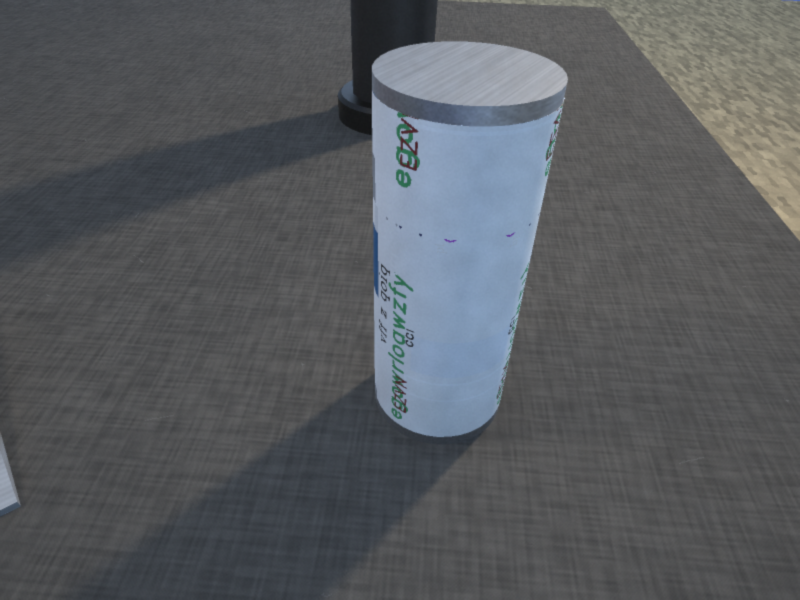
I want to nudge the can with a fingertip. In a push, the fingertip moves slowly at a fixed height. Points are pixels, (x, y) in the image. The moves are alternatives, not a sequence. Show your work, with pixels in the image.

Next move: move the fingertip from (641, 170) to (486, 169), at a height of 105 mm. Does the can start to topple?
Center of mass: (449, 266)
The push is 105 mm up, and the edge of the base is 26 mm past the center of mass.
Tipping takes table friction over about 0.2, and most tables have more.
Answer: Yes

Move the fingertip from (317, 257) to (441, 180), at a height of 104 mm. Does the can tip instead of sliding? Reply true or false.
Center of mass: (449, 266)
The push is 104 mm up, and the edge of the base is 26 mm past the center of mass.
Tipping takes table friction over about 0.2, and most tables have more.
Answer: true
